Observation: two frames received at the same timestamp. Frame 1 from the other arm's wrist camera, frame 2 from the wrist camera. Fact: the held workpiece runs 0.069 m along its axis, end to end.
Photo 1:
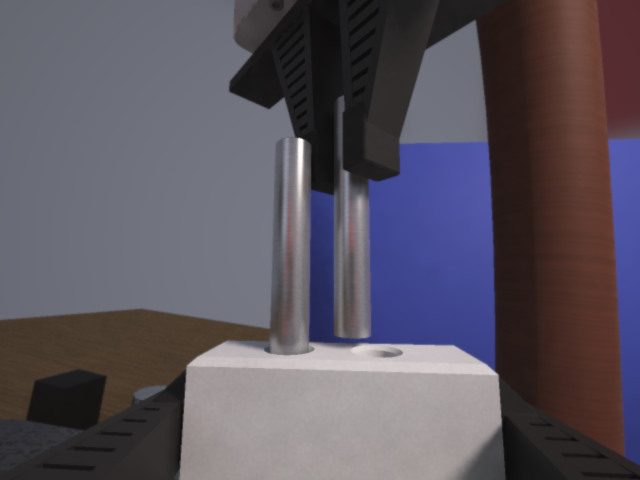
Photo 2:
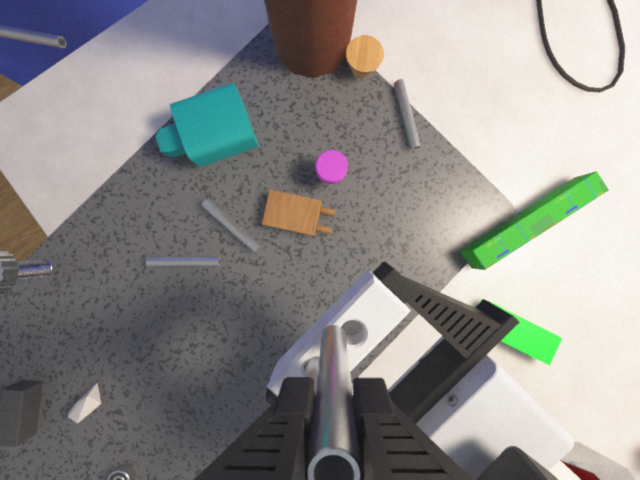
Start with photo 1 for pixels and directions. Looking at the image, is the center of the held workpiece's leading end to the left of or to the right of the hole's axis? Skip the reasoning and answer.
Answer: left
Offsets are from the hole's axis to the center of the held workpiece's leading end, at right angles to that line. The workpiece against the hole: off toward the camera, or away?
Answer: away
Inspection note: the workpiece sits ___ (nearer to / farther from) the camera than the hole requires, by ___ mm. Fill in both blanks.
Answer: Farther from, 5 mm
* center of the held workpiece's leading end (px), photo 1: (352, 334)
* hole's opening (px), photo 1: (376, 350)
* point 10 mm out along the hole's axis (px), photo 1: (375, 310)
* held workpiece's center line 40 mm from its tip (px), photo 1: (351, 193)
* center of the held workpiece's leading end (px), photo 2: (333, 337)
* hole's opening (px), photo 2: (352, 333)
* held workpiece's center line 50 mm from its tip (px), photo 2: (333, 411)
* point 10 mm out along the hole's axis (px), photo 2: (354, 342)
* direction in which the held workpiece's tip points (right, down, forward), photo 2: [0.05, -0.04, 1.00]
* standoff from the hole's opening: 3 mm
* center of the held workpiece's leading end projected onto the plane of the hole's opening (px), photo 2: (333, 334)
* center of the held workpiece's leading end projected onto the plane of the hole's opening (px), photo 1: (352, 345)
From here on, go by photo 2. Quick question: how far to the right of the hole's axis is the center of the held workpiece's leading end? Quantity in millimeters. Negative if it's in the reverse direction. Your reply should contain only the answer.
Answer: -8
